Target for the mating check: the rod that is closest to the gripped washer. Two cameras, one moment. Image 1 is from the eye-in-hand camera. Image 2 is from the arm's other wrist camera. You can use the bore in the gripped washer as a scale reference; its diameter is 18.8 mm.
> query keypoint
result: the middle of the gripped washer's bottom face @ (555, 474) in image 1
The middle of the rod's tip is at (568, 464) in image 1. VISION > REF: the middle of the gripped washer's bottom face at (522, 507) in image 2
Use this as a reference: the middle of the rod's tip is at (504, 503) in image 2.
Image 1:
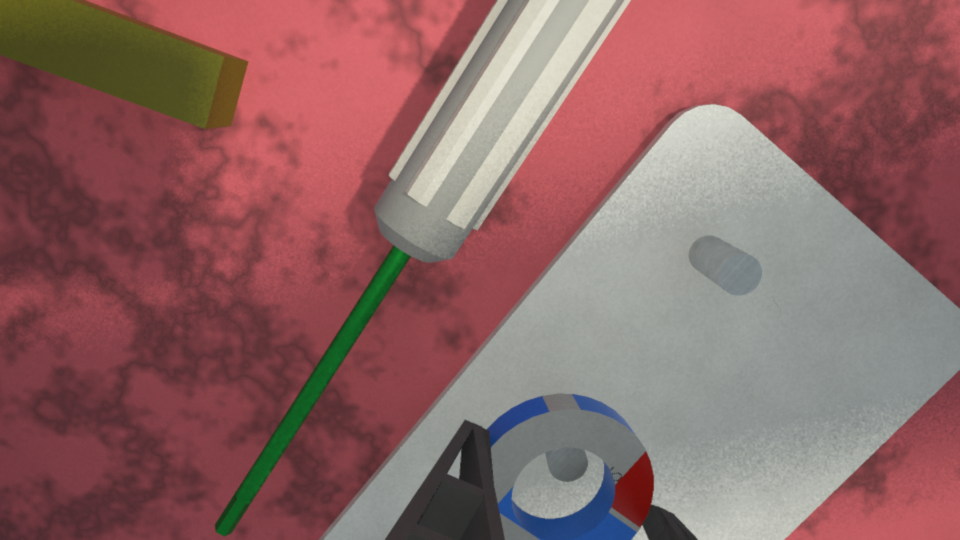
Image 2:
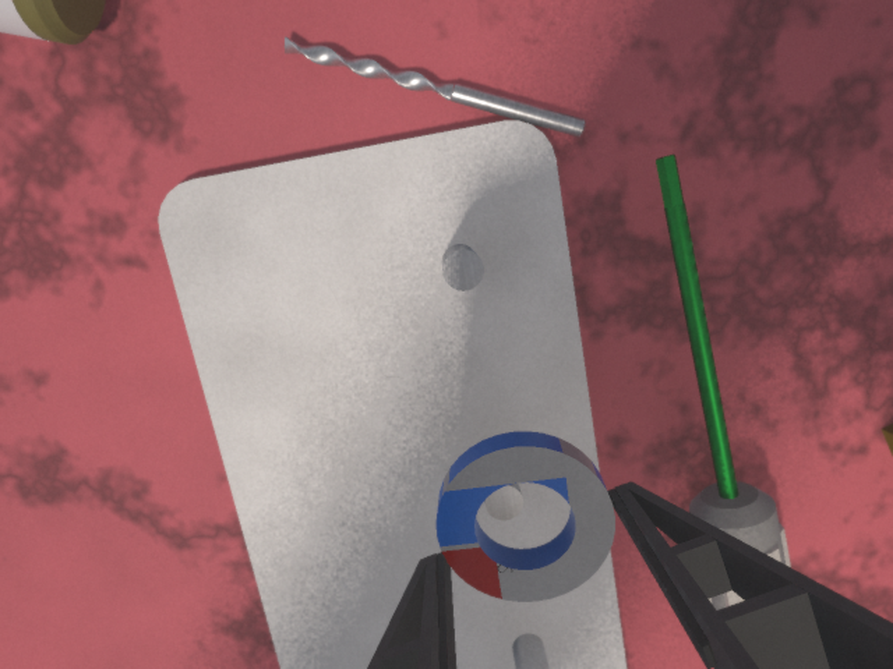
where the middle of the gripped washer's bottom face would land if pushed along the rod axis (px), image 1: (551, 459)
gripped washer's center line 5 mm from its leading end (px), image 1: (561, 489)
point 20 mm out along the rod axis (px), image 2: (517, 557)

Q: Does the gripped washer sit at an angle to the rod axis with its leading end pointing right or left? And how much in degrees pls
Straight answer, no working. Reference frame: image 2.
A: right, 5°

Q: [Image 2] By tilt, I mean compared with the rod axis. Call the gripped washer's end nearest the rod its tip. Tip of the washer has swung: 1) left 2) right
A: 2

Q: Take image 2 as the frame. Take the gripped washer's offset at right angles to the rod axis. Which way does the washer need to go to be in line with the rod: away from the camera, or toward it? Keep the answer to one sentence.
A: It needs to go away from the camera.
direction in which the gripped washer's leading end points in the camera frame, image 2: [0.04, -0.28, 0.96]
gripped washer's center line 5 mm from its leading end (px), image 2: (524, 522)

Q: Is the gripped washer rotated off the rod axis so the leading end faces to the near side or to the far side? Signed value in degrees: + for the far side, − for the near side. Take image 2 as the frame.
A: -3

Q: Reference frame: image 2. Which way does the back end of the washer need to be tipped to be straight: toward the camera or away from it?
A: The back end needs to be tipped toward the camera.
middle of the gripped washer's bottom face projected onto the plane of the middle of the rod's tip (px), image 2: (518, 495)
